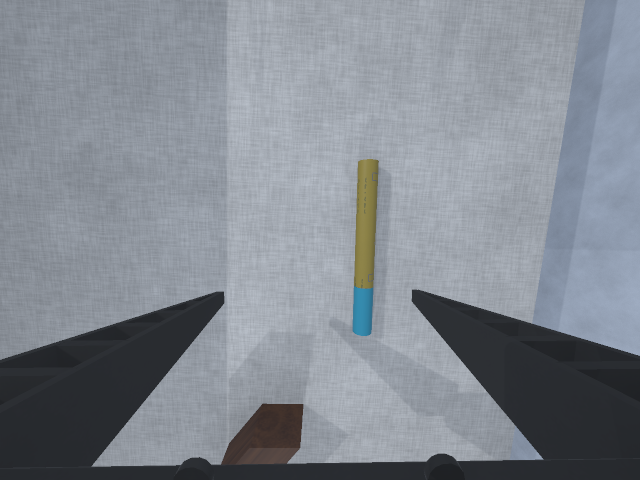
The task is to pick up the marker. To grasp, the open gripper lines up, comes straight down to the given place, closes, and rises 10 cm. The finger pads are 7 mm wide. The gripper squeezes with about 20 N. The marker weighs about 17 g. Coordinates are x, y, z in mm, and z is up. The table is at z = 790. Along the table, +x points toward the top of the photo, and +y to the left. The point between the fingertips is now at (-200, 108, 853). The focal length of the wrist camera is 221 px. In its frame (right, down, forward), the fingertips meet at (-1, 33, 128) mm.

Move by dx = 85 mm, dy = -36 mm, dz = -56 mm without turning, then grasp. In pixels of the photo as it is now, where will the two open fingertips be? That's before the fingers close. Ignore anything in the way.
(294, 166) and (431, 166)

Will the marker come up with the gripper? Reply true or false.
true

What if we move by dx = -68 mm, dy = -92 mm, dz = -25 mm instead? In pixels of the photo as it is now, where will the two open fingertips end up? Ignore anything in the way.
(369, 373) and (517, 371)

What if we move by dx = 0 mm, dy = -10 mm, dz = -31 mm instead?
(256, 281) and (407, 280)

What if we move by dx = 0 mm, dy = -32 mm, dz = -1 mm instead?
(279, 296) and (465, 295)

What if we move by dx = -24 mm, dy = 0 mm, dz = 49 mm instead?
(172, 407) and (463, 403)

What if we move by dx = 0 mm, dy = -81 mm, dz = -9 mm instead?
(361, 291) and (534, 289)

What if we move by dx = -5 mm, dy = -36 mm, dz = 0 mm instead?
(286, 304) and (472, 302)
